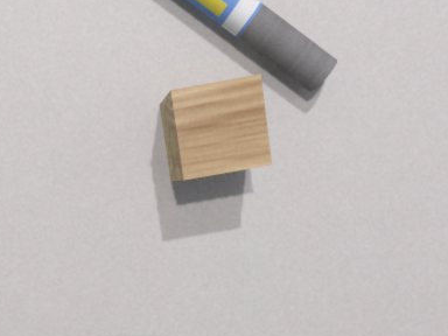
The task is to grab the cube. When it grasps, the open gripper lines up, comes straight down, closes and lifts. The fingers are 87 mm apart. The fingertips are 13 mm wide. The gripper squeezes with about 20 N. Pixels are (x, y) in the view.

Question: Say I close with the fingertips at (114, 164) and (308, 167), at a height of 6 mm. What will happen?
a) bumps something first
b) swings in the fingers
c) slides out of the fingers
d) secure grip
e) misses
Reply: d
